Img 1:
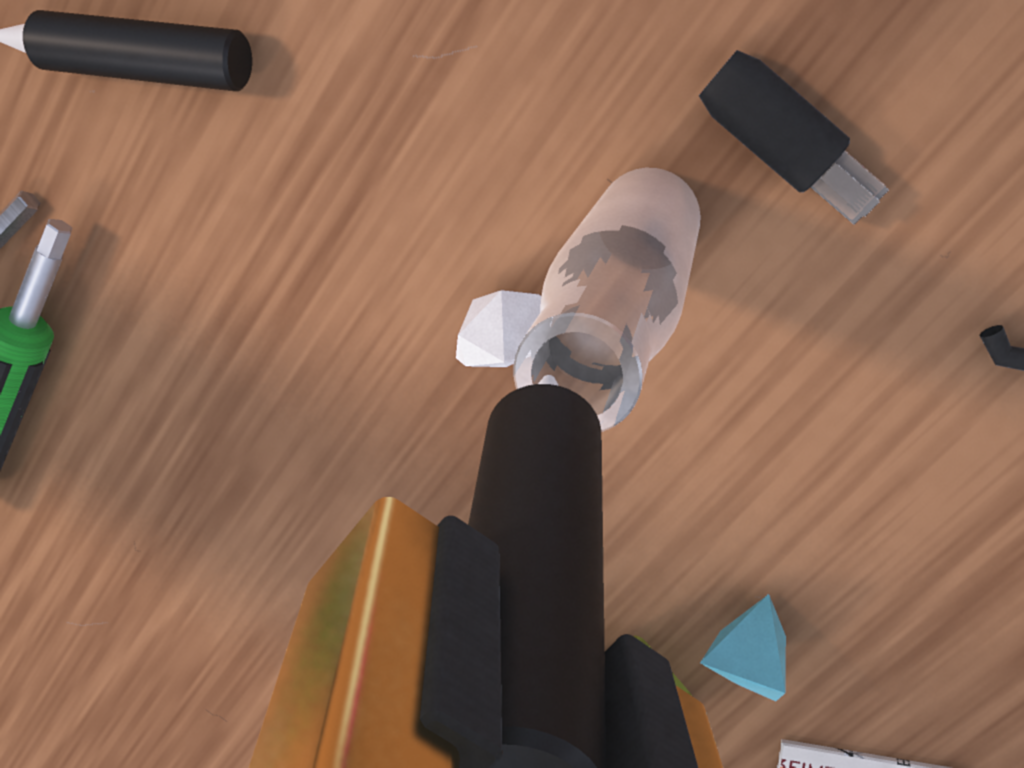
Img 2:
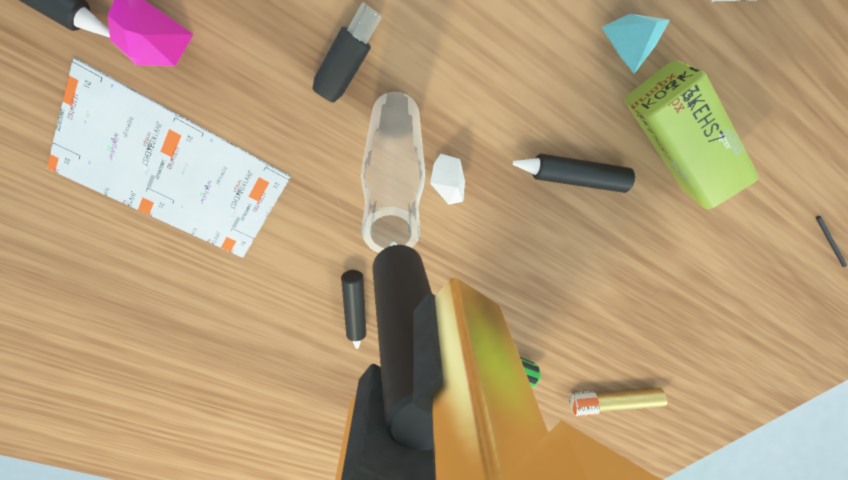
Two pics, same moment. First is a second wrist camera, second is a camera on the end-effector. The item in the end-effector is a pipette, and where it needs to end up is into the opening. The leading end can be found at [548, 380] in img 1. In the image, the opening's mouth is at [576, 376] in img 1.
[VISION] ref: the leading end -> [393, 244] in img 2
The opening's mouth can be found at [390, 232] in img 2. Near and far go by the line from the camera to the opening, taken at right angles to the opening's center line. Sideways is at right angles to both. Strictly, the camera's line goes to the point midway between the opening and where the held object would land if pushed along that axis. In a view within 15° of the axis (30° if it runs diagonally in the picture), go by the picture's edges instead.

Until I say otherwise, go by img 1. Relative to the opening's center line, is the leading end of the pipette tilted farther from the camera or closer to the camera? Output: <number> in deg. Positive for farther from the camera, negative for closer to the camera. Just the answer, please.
-3
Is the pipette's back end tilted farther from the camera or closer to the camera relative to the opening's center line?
farther
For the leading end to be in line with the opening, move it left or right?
right
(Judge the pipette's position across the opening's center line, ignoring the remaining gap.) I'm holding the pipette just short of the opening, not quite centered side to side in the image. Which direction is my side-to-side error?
Leftward.
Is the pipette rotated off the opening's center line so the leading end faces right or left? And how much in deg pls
10 degrees left
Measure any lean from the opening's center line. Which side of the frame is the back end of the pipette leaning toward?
Right
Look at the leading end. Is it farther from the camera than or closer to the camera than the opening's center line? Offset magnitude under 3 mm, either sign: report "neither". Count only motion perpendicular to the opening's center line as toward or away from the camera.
neither
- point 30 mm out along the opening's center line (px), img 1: [539, 457]
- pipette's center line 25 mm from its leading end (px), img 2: [400, 281]
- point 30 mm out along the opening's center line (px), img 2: [388, 290]
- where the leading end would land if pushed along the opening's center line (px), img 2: [393, 242]
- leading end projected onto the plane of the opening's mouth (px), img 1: [550, 377]
